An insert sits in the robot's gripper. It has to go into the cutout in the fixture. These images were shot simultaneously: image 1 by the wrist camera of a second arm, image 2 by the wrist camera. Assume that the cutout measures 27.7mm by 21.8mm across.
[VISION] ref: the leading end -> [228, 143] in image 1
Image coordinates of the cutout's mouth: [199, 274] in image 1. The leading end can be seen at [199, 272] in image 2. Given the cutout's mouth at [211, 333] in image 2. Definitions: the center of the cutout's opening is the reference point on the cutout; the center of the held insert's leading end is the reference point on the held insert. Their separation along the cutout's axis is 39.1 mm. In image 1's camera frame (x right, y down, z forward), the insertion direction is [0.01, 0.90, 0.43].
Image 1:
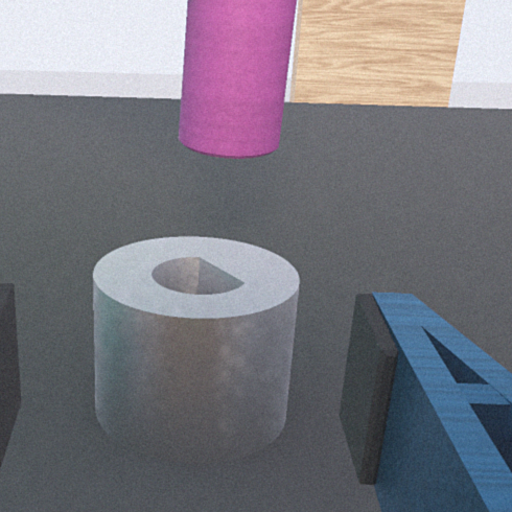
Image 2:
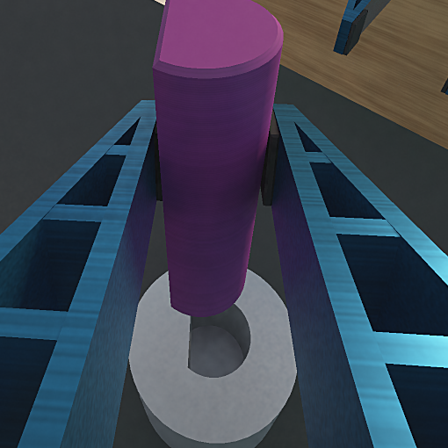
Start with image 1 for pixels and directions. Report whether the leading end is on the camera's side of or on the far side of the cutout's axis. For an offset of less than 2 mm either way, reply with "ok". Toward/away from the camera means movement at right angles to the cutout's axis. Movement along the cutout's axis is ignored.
ok
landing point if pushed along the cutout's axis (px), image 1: [221, 276]
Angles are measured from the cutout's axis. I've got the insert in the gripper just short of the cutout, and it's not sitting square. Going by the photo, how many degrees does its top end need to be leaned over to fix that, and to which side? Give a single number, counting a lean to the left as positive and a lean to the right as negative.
2.1°
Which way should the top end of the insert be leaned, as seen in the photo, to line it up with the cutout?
Left
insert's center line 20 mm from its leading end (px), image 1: [236, 68]
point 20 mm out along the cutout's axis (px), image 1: [202, 209]
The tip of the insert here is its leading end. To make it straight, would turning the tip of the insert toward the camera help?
Yes
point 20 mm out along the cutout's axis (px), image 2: [213, 312]
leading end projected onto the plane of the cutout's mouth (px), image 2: [199, 319]
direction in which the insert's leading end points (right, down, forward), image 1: [-0.02, 0.88, 0.48]
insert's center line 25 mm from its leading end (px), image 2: [200, 225]
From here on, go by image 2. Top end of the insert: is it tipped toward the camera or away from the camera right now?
away
